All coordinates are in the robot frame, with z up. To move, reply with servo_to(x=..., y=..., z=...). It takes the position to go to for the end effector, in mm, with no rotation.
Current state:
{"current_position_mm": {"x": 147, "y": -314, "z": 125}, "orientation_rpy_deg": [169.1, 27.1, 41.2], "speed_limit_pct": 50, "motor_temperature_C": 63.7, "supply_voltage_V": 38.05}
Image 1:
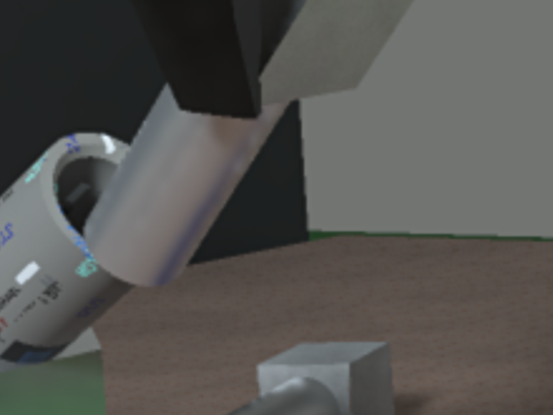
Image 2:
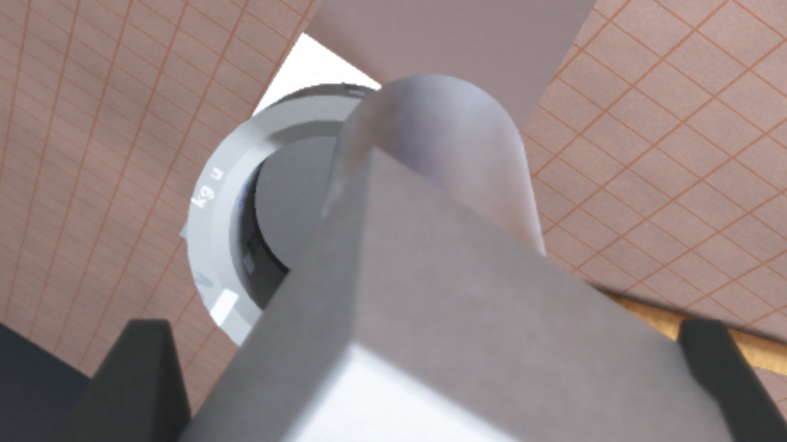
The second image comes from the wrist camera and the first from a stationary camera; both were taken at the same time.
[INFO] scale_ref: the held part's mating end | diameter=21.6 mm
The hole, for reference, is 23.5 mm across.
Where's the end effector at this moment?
{"x": 147, "y": -314, "z": 125}
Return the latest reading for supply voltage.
38.05 V
